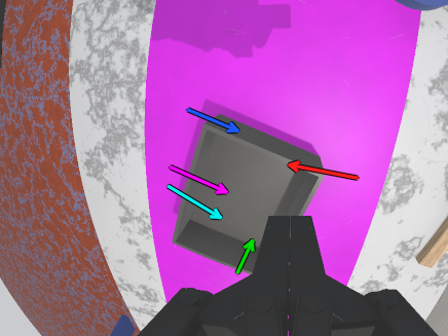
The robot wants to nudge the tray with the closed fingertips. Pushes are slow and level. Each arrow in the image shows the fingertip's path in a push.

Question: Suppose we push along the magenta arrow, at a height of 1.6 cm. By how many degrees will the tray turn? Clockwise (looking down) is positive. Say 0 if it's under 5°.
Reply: 0
